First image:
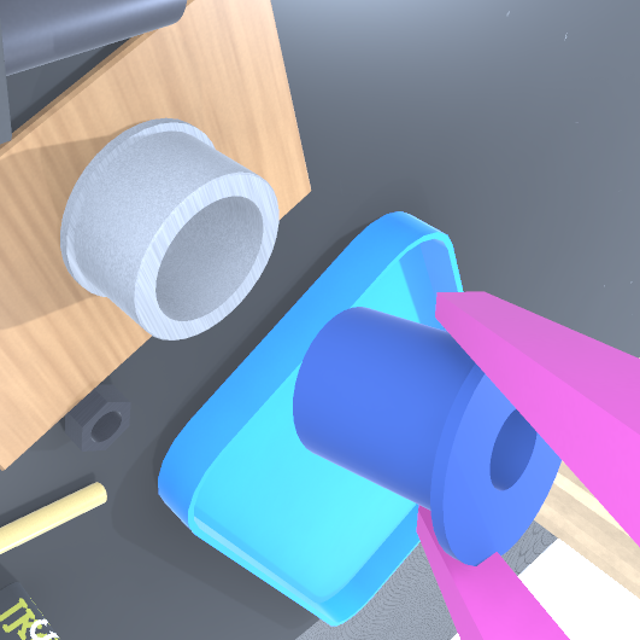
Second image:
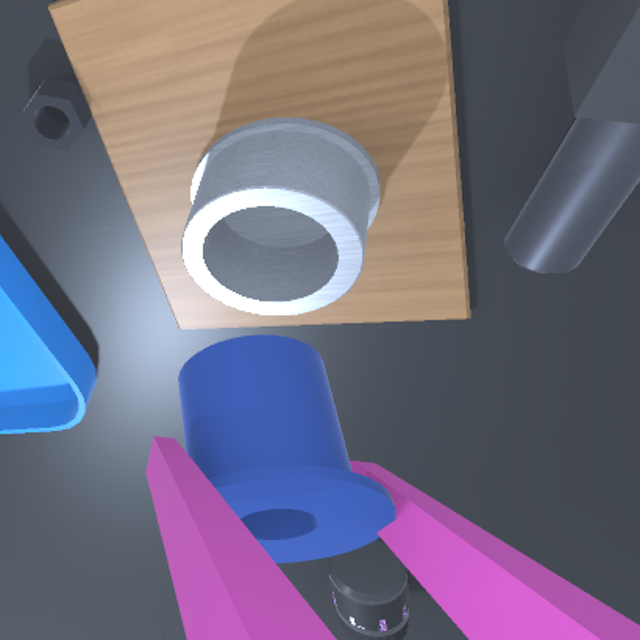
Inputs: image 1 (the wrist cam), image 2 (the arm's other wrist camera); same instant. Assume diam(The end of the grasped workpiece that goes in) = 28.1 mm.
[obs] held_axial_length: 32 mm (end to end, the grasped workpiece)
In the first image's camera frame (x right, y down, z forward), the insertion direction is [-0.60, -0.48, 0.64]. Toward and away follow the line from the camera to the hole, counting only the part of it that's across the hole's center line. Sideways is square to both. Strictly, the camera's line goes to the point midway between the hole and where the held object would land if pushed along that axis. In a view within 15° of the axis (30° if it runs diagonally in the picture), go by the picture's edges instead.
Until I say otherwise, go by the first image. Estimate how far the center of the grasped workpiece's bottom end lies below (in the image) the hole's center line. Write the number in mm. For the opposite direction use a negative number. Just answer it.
3.5
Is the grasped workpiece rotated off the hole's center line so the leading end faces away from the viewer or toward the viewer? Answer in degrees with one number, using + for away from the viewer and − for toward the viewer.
12
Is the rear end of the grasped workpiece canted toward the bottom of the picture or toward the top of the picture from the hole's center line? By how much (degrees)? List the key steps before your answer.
Leading end at (344, 381)
30 mm back along its center line: (503, 443)
If it were straight, that would be at (490, 491)
The difference has a component of 46.0 px toward the top of the picture
At about 6.41 px/mm, that's 46.0 / 6.41 = 7.2 mm
Its rear end leans asin(7.2 / 30) = 14° that way, so its leading end points toward the bottom of the picture
Answer: up, 14°
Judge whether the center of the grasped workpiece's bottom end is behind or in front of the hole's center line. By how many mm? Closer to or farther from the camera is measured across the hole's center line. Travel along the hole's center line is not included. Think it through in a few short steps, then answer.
The first image: leading end at (344, 381), hole at (211, 260)
The second image: leading end at (249, 376), hole at (267, 256)
Let g be the gap along the axis, d the offset away from the first image's camera, and s the offset downward in the first image
s ≈ 3.5 mm
In the first image it looks 32.4 mm out along the axis: 0.82 g + 0.57 d - 0.01 s = 32.4
In the second image it looks 1.4 mm across the axis (right is positive): -0.77 d - 0.63 s = 1.4
Solving: g = 42.8 mm, d = -4.7 mm
Answer: in front, 4.7 mm
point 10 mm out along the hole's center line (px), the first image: (243, 283)
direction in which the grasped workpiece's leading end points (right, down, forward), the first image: [-0.61, -0.20, 0.77]
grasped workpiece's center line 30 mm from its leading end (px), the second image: (274, 515)
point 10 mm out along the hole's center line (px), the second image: (261, 284)
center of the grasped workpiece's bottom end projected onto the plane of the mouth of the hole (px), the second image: (277, 240)
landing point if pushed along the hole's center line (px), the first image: (191, 266)
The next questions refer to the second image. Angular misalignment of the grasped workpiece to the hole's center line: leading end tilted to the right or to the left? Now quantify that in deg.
left, 18°
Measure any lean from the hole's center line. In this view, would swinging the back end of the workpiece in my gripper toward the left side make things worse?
No
